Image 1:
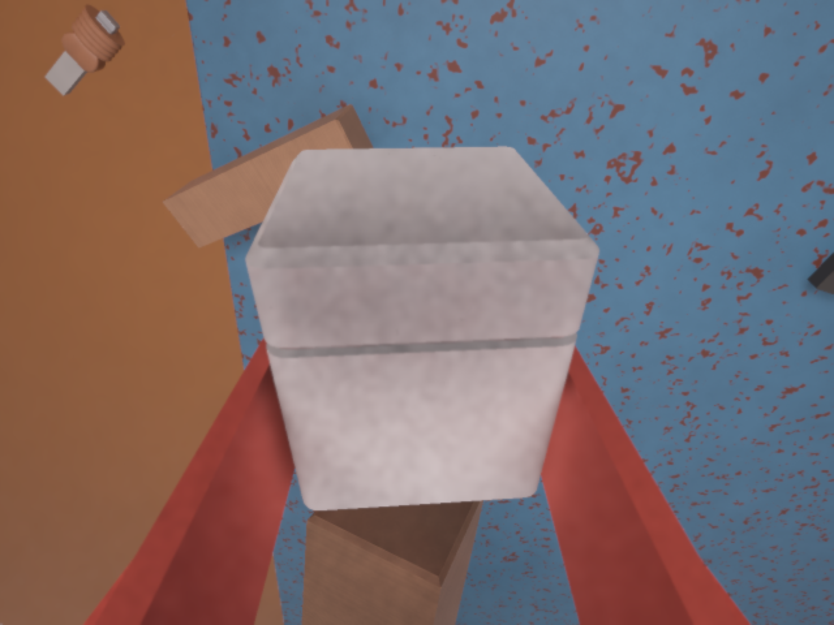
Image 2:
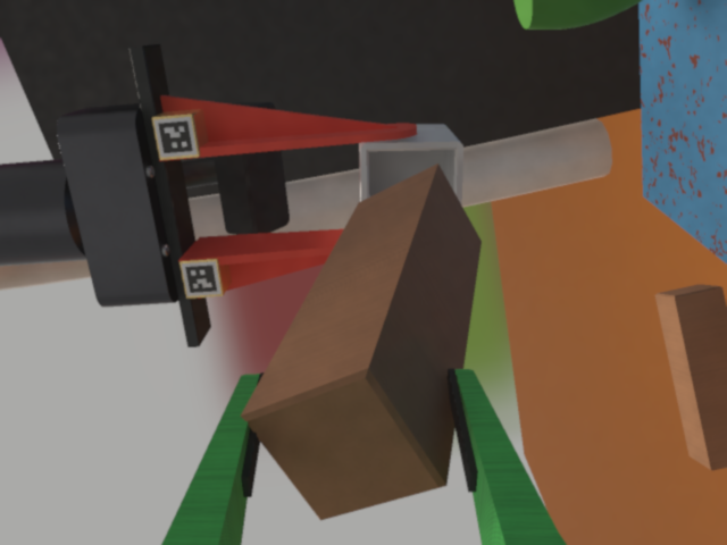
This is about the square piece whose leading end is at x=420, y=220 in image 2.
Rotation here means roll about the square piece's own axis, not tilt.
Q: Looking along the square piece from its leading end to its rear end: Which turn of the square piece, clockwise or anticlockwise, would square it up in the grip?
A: anticlockwise
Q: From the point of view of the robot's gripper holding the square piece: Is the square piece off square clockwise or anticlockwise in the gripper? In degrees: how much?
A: anticlockwise, 30°
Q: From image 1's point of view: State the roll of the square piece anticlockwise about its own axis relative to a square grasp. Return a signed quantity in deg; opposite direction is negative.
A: -30
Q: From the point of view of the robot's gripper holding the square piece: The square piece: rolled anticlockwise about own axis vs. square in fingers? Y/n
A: yes
